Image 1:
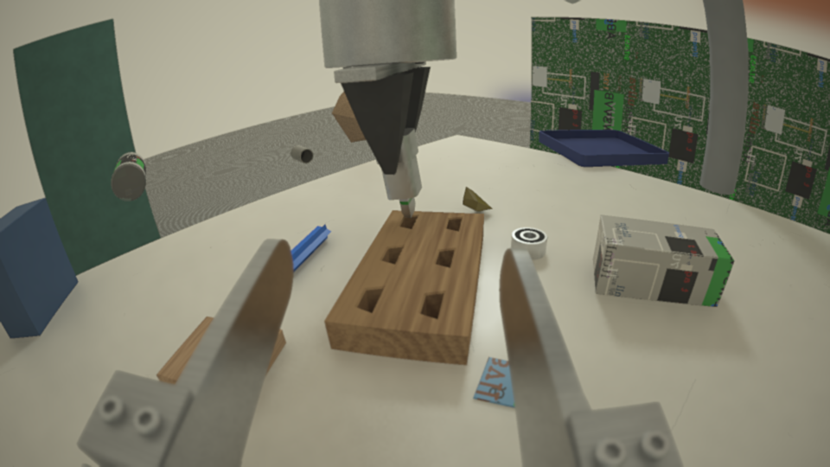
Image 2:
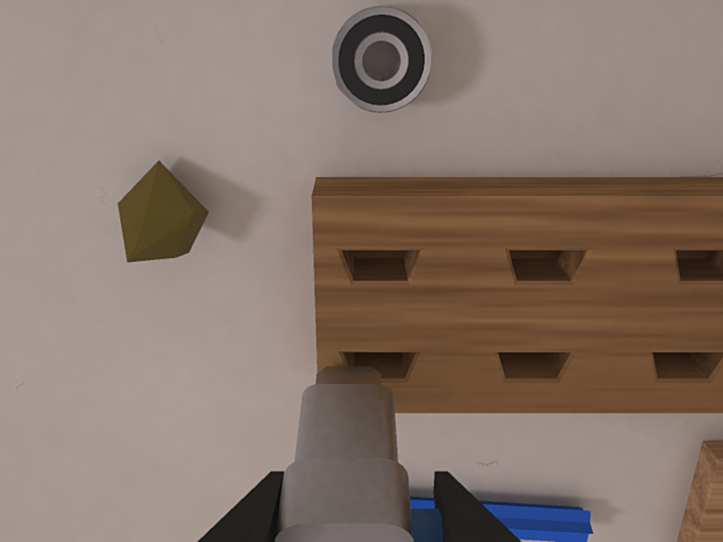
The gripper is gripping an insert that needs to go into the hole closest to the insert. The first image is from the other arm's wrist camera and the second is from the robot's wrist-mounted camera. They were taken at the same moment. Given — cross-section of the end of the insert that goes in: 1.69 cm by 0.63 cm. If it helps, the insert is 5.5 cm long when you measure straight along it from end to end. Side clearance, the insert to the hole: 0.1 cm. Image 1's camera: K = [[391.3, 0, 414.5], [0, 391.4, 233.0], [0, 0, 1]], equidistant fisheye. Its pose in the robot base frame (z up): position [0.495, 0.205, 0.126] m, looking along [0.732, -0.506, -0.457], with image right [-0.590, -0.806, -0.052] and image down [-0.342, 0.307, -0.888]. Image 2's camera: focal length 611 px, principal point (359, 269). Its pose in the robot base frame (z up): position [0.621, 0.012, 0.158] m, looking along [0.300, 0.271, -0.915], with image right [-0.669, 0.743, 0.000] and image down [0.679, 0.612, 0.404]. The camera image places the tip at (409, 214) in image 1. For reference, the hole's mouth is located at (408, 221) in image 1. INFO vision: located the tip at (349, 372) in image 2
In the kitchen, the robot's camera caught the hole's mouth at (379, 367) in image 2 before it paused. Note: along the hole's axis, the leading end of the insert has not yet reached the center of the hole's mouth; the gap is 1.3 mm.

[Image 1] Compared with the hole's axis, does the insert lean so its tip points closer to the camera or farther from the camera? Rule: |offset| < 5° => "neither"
neither
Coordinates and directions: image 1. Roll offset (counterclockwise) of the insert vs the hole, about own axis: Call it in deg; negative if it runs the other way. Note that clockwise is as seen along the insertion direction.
0
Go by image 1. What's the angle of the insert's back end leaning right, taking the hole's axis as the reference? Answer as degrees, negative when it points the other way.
-7
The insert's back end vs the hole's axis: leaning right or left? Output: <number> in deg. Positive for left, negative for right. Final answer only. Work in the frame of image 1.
+7
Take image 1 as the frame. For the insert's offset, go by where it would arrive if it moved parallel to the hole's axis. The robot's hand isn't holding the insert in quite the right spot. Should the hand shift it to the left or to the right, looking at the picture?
It should shift it to the left.
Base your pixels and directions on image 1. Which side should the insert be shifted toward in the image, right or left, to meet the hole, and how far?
Left, 1.1 mm
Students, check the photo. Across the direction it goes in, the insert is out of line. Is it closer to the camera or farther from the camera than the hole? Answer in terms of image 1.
Farther
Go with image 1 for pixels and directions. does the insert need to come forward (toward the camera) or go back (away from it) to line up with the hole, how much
forward, 8.2 mm
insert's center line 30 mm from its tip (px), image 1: (401, 171)
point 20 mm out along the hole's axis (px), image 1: (406, 192)
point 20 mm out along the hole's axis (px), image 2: (381, 413)
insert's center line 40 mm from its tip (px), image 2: (346, 497)
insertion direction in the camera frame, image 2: [0.00, -0.40, 0.91]
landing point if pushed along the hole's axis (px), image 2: (349, 370)
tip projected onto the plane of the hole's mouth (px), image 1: (409, 216)
